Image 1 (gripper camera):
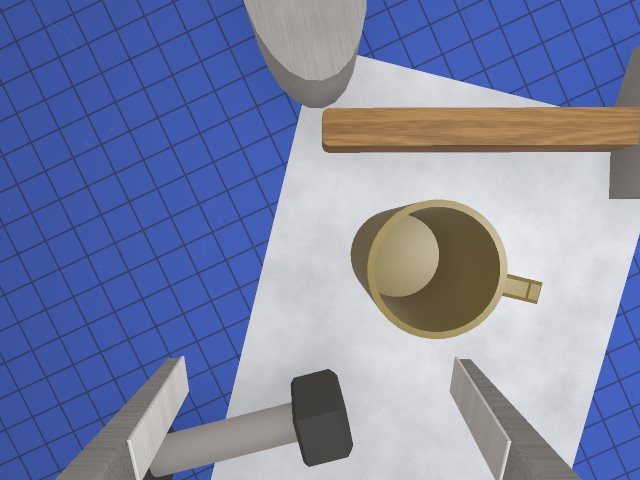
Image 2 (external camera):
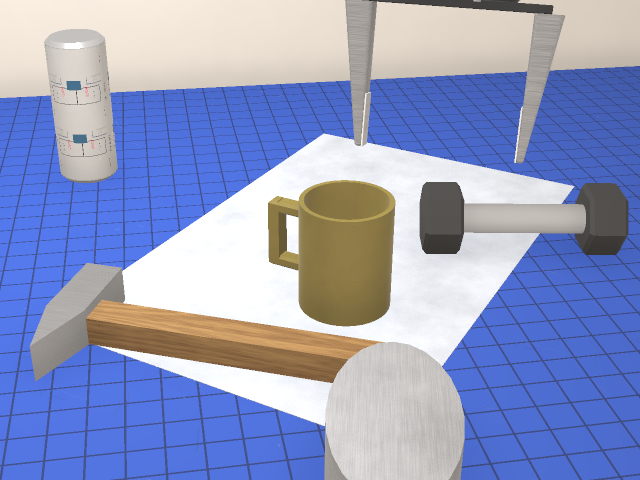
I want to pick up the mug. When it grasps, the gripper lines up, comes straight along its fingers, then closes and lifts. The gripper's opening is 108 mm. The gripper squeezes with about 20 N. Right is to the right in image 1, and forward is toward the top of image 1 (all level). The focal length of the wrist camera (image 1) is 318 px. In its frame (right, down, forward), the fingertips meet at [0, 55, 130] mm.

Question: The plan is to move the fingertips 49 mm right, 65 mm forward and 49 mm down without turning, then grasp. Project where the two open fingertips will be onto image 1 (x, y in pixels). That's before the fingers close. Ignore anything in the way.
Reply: [309, 216] and [504, 217]

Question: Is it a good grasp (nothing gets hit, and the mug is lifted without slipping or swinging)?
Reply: Yes.

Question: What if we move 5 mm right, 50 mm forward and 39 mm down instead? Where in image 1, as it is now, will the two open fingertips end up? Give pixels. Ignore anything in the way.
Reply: [226, 245] and [432, 245]

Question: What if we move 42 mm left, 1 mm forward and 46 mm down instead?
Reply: [145, 334] and [341, 334]

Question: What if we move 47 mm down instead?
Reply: [222, 334] and [416, 335]

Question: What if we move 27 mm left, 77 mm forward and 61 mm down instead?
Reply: [182, 197] and [365, 198]

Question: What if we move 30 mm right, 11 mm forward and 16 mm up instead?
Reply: [253, 364] and [555, 365]

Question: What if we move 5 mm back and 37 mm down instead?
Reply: [216, 350] and [422, 350]
